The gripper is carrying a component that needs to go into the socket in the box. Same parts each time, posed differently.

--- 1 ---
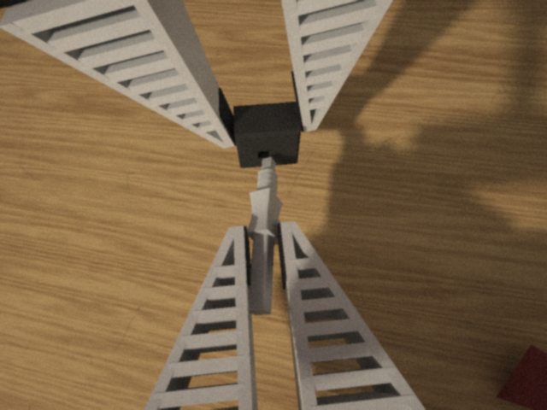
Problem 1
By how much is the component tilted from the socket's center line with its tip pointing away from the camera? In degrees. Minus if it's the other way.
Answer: 4
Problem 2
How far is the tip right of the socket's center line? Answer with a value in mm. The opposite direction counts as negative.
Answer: 2.0
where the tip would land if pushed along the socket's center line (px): (268, 154)

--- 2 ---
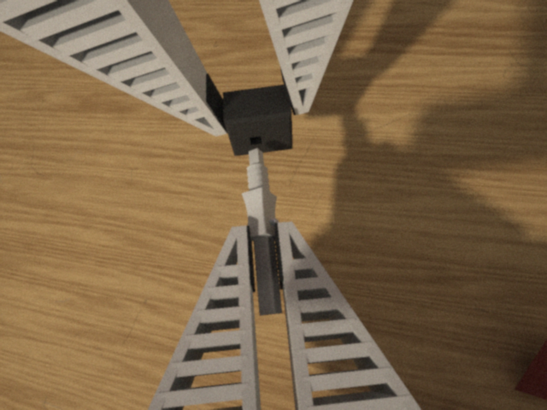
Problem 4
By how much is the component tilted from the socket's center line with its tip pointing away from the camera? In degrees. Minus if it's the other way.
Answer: -8
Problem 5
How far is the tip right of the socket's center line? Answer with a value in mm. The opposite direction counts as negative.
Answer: -0.4
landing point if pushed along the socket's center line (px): (254, 138)

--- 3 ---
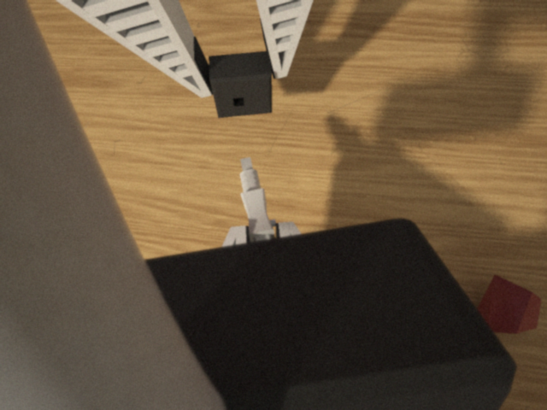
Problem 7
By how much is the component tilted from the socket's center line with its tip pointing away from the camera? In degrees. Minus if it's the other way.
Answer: 1
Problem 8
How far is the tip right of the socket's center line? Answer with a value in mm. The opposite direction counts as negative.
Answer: 0.4
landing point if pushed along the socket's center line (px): (240, 108)

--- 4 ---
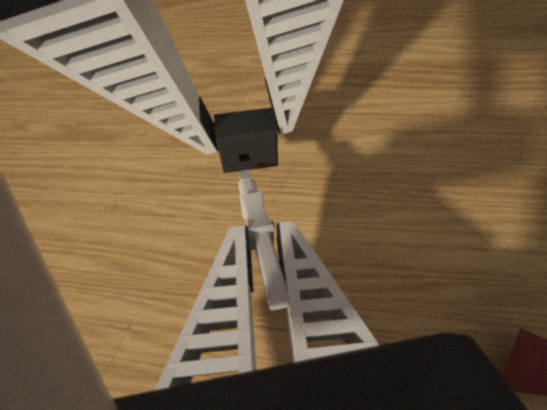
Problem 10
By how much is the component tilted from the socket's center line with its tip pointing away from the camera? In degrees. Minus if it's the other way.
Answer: 9
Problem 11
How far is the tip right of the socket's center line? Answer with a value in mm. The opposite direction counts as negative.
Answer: -1.2
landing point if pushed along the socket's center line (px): (241, 160)

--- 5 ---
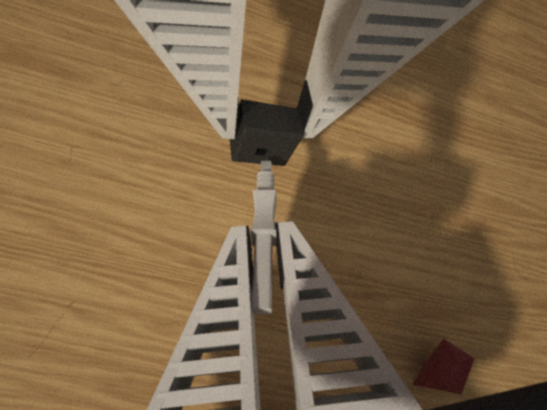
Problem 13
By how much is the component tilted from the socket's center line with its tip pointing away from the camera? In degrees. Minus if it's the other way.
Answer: 8
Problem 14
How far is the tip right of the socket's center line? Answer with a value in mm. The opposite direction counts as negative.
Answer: 1.3
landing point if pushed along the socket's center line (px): (264, 152)

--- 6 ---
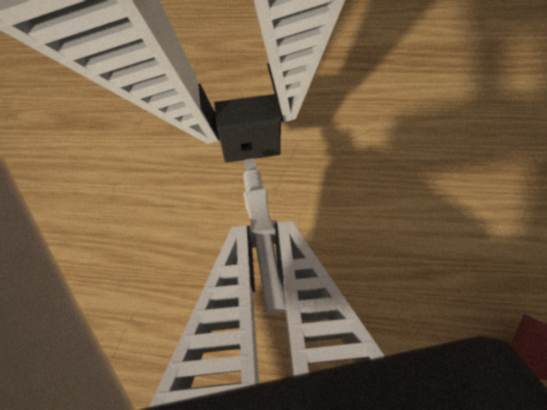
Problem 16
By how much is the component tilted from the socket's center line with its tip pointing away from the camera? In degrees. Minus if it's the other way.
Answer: 0
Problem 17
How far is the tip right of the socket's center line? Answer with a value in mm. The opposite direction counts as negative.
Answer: 0.1
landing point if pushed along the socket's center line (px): (246, 146)
